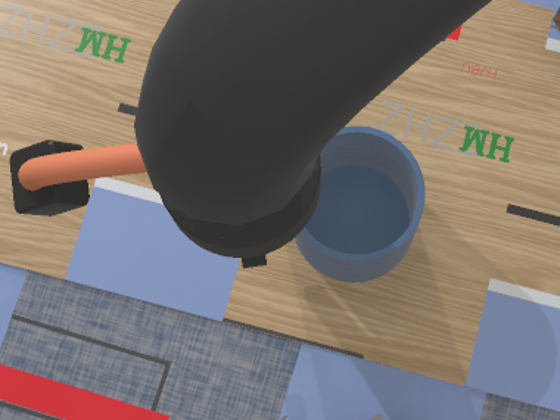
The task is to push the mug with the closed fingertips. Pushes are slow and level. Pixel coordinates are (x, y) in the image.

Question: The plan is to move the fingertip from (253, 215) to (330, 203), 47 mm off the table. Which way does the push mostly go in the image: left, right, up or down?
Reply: right

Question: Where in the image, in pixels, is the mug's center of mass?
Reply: (346, 202)

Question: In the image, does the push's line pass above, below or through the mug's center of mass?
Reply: Through it

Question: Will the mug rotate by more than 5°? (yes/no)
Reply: no
